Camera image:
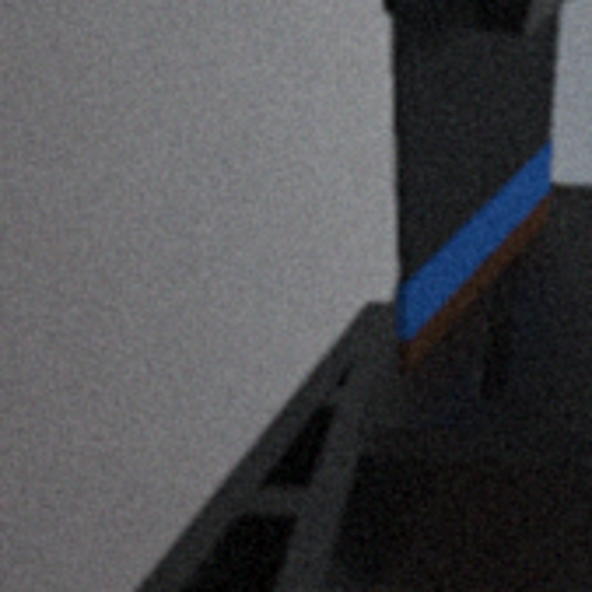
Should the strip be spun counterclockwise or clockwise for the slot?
Counterclockwise

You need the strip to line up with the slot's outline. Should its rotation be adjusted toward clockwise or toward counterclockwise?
It should be adjusted toward counterclockwise.

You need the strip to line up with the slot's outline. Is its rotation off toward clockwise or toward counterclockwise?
It's off toward clockwise.

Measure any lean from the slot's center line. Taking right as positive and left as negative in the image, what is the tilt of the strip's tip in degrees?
-3°

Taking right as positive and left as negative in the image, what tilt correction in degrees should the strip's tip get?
3°

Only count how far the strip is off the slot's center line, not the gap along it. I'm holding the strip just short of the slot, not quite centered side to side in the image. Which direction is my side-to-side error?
Leftward.
